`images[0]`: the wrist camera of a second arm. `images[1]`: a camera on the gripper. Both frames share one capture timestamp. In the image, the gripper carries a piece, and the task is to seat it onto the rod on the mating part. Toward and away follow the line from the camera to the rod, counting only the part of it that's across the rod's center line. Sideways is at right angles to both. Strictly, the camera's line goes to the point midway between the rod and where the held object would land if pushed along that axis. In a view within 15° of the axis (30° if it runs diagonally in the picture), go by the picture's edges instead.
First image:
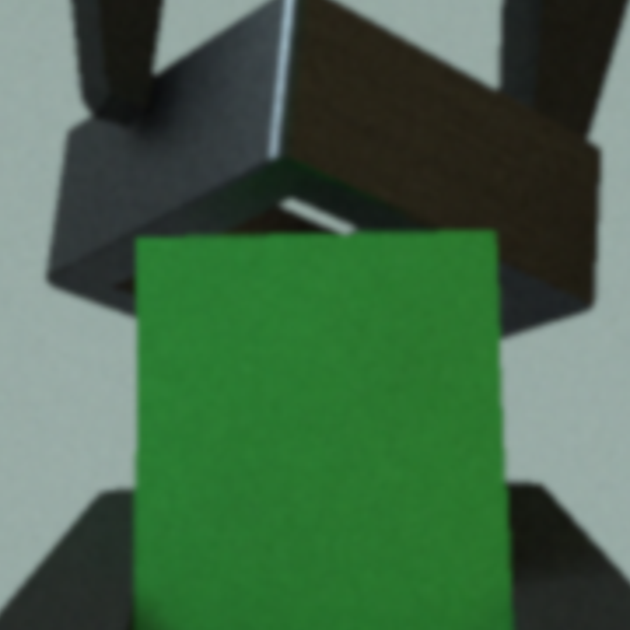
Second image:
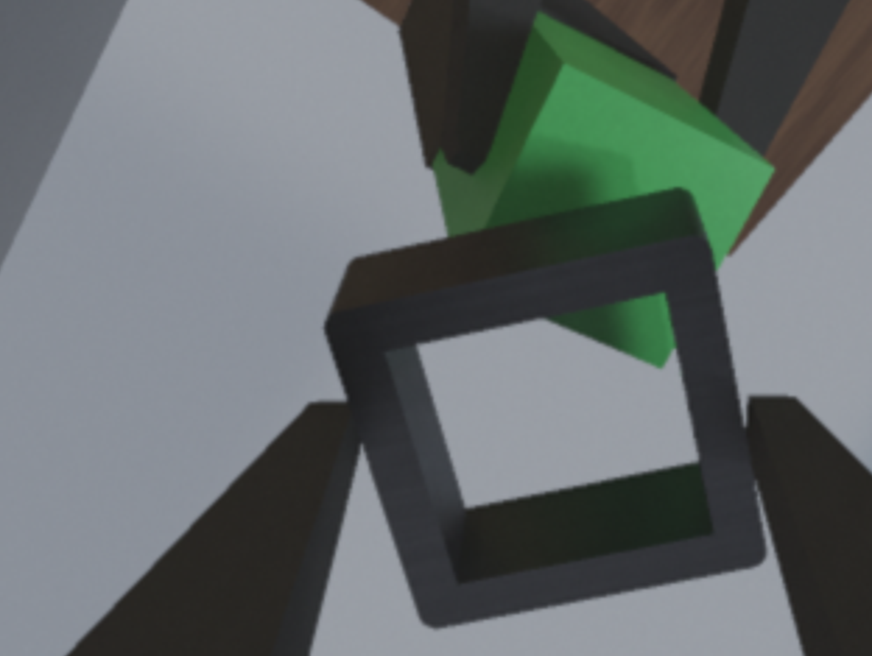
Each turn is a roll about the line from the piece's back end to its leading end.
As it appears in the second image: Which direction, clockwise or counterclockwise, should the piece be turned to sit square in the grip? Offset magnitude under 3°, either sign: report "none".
Clockwise
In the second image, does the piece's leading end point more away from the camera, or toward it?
Away
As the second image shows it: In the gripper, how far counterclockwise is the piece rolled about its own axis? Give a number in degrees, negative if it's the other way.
12
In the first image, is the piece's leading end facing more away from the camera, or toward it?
Toward
